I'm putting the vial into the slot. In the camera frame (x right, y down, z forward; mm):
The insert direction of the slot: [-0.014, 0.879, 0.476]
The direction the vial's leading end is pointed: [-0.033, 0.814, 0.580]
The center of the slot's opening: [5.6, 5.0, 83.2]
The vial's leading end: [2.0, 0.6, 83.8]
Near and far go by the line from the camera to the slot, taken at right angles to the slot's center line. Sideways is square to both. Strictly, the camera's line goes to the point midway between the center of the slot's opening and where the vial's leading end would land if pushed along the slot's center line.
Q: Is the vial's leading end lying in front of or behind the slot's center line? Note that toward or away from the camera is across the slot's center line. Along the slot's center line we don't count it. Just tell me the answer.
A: Behind
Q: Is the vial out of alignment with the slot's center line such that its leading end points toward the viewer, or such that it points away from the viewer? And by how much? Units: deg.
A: 7 degrees away
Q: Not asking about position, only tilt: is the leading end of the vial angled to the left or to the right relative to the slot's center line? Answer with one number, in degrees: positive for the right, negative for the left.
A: -1
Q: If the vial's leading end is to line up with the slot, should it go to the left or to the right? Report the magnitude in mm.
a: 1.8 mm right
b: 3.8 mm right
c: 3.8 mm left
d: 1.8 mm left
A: b
